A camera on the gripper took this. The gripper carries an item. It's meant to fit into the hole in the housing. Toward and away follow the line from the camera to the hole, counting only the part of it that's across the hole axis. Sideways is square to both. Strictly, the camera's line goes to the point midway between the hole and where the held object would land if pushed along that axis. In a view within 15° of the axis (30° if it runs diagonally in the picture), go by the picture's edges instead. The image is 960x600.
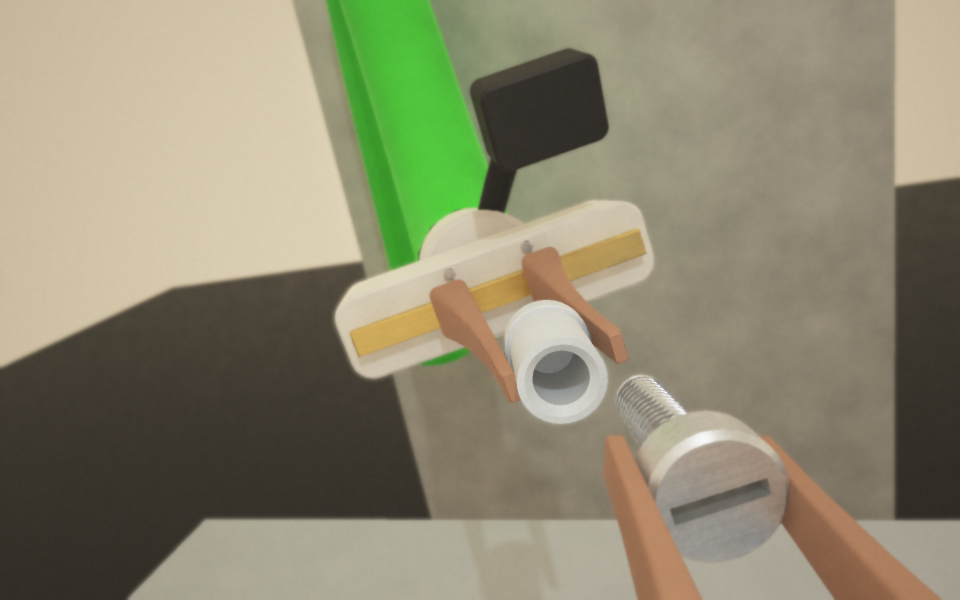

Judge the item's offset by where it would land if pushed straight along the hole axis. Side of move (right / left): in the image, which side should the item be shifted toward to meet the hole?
Left
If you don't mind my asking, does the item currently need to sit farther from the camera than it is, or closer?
closer
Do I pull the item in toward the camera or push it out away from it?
Pull it in toward the camera, 12.4 mm.
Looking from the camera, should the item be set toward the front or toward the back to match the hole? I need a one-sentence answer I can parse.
It should be set toward the front.
